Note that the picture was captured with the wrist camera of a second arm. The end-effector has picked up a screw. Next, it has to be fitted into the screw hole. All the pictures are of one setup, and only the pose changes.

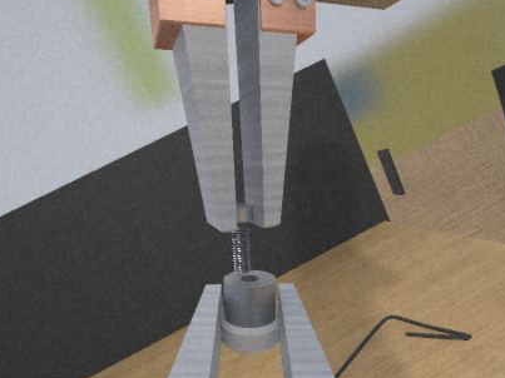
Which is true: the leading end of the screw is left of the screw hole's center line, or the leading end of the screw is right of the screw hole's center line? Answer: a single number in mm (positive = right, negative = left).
-2.4
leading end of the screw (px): [242, 271]
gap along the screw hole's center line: 1.6 mm

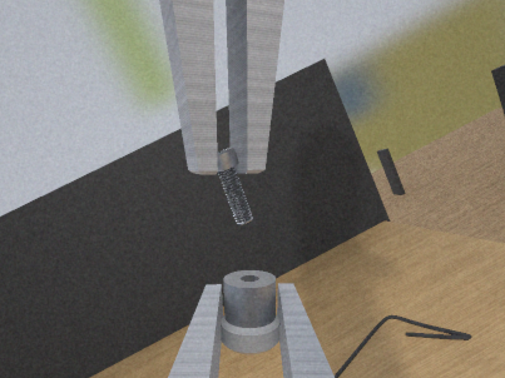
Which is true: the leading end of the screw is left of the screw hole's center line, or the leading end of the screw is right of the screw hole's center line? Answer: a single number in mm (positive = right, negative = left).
-1.3
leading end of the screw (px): [245, 221]
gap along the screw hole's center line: 20.2 mm

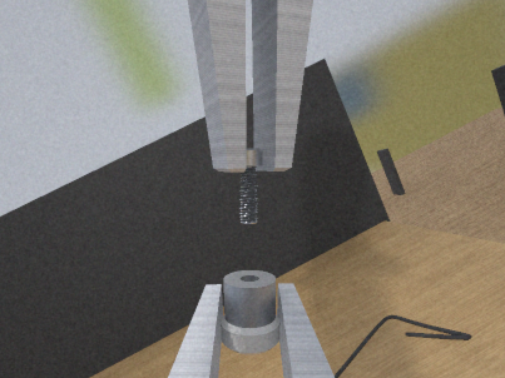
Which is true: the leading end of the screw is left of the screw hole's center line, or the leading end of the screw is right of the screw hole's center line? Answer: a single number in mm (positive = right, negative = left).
0.0
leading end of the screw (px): [249, 222]
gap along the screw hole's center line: 19.7 mm

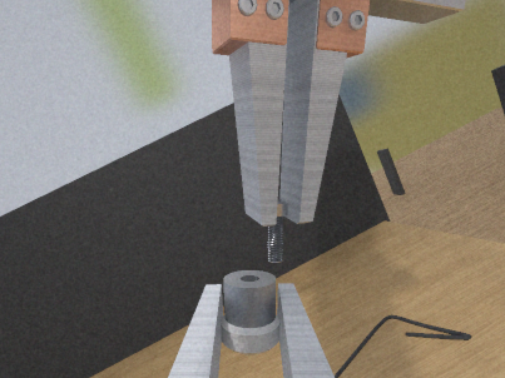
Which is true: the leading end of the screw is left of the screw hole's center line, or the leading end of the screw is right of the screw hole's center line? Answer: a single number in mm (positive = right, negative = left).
9.5
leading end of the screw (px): [275, 260]
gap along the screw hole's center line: 1.1 mm

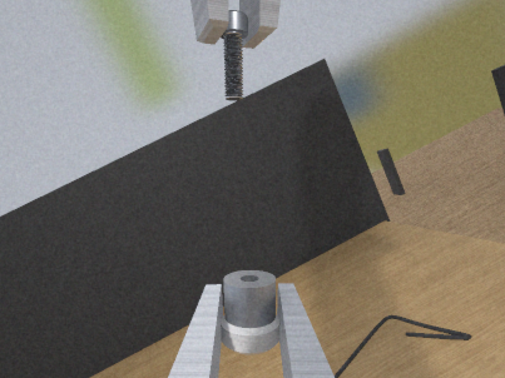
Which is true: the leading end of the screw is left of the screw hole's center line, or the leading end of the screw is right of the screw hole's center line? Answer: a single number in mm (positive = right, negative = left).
-4.1
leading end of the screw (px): [234, 99]
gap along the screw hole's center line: 59.1 mm

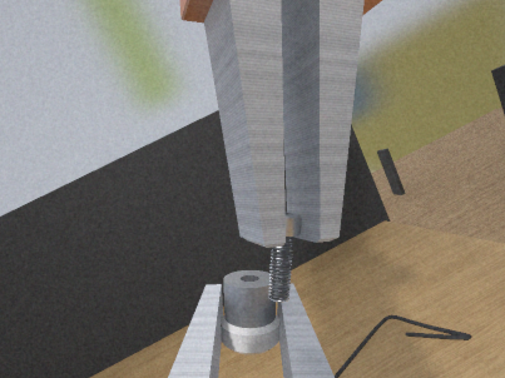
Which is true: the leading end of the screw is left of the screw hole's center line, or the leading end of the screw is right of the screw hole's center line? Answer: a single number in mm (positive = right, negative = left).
8.9
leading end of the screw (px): [278, 298]
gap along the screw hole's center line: 2.3 mm

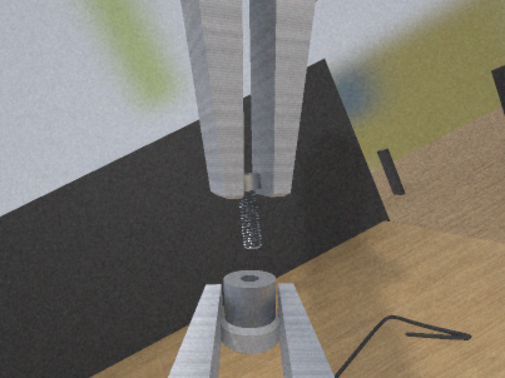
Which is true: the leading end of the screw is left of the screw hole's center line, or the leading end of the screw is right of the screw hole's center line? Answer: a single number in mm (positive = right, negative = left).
1.3
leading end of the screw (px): [253, 247]
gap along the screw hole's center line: 12.3 mm

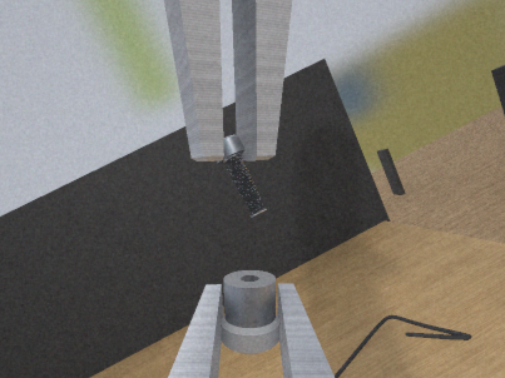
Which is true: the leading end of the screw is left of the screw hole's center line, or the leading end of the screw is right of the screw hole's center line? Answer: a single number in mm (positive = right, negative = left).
3.2
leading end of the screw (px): [258, 213]
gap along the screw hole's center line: 24.2 mm
